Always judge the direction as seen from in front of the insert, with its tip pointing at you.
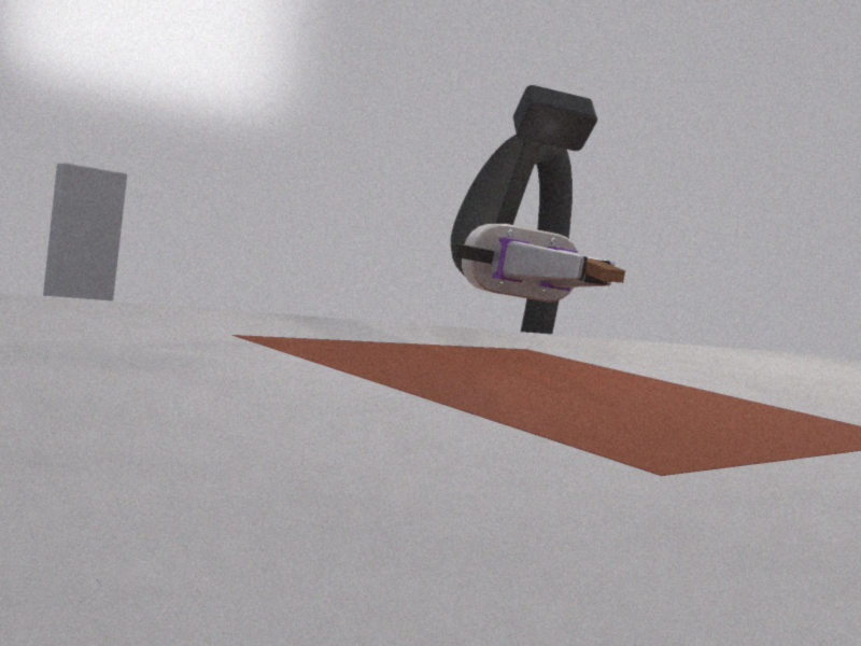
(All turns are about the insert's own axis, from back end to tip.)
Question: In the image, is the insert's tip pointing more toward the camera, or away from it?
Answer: Toward
